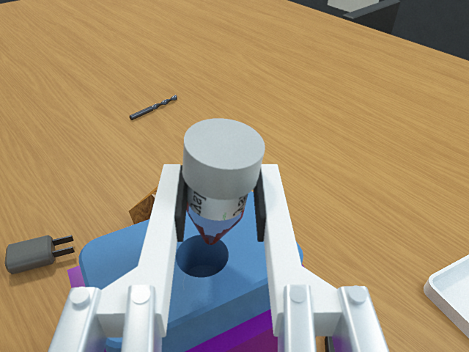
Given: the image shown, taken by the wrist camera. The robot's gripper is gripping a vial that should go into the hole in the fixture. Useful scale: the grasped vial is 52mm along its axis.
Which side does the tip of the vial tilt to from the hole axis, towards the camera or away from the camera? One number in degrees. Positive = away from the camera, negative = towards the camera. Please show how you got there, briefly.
Tip at (210, 239)
50 mm back along its center line: (224, 146)
If it were straight, that would be at (207, 142)
The difference has a component of 3.5 px towards the camera
At about 1.8 px/mm, that's 3.5 / 1.8 = 1.9 mm
Its back end leans asin(1.9 / 50) = 2° that way, so its tip points away from the camera
Answer: 2

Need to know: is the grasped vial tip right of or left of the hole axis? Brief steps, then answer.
Tip at (210, 239), hole at (202, 254)
Gap along the axis ≈ 8.4 mm
Pushed straight in, it lands at (211, 251)
Its miss has a component of 8.8 px right
Scale that way ≈ 2.31 px/mm
Offset = 8.8 / 2.31 = 3.8 mm
Answer: Right

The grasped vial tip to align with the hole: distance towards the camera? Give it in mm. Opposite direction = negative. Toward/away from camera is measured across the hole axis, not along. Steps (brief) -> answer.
Tip at (210, 239), hole at (202, 254)
Gap along the axis ≈ 8.4 mm
Pushed straight in, it lands at (211, 251)
Its miss has a component of 2.5 px away from the camera
Scale that way ≈ 1.87 px/mm
Offset = 2.5 / 1.87 = 1.3 mm
Answer: 1.3

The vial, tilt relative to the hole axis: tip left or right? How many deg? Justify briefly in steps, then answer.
Tip at (210, 239)
50 mm back along its center line: (224, 146)
If it were straight, that would be at (207, 142)
The difference has a component of 16.7 px right
At about 3.01 px/mm, that's 16.7 / 3.01 = 5.5 mm
Its back end leans asin(5.5 / 50) = 6° that way, so its tip points left
Answer: Left, 6°

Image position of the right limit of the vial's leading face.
(217, 239)

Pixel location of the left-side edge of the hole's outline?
(175, 256)

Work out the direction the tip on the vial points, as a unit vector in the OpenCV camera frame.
[-0.12, 0.72, 0.68]
